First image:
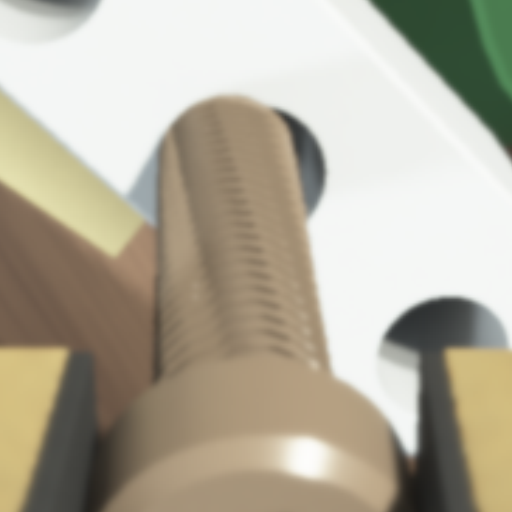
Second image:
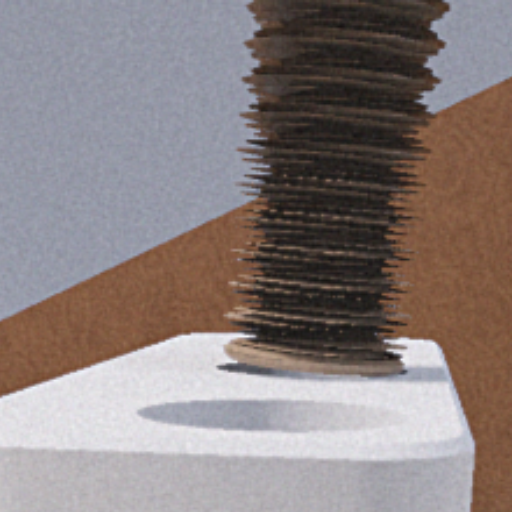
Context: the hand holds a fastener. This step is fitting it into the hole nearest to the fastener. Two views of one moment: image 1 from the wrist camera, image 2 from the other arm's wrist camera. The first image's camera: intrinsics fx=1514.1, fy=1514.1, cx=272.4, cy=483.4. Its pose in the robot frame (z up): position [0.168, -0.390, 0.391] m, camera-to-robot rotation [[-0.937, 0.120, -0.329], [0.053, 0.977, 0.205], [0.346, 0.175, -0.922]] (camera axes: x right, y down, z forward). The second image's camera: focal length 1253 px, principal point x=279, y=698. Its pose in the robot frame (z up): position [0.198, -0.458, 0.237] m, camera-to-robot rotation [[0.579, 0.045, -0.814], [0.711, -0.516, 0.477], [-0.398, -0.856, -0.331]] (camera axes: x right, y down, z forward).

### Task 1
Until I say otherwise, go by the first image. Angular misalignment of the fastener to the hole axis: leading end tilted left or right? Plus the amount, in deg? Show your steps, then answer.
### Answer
Leading end at x=227, y=158
50 mm back along its center line: x=243, y=383
If it were straight, that would be at x=274, y=358
The difference has a component of 37.2 px left
At about 11.69 px/mm, that's 37.2 / 11.69 = 3.2 mm
Its back end leans asin(3.2 / 50) = 4° that way, so its leading end points right
So: right, 4°

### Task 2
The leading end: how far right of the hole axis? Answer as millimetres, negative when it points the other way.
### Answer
-2.4

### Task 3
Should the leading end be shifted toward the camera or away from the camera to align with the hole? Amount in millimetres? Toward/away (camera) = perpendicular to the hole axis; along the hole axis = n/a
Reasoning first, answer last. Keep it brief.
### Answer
The first image: leading end at x=227, y=158, hole at x=253, y=177
The second image: leading end at x=313, y=364, hole at x=311, y=368
Let g be the gap along the axis, d the offset away from the first image's camera, and s the offset to the right in the first image
s ≈ -2.4 mm
In the first image it looks -2.8 mm out along the axis: 0.36 g + 0.93 d + 0.02 s = -2.8
In the second image it looks 0.3 mm out along the axis: 1.0 g + 0.07 d + 0.05 s = 0.3
Solving: g = 0.6 mm, d = -3.2 mm
So: away, 3.2 mm

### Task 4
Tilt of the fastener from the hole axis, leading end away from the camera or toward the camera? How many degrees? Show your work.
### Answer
If it were straight, the fastener would be seen about 20° from end-on
It's seen about 22° from end-on
Its back end leans 22 - 20 = 2° away from the camera, so its leading end points toward the camera
So: toward, 2°
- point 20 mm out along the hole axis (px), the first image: x=272, y=245
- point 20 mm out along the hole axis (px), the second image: x=318, y=120
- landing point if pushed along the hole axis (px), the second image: x=313, y=372
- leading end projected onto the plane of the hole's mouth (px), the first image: x=226, y=156

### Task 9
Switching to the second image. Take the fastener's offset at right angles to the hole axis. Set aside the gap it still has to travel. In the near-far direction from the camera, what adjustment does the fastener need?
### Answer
Move it farther from the camera.

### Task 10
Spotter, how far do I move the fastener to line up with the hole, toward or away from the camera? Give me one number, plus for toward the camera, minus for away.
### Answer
-4.0 mm
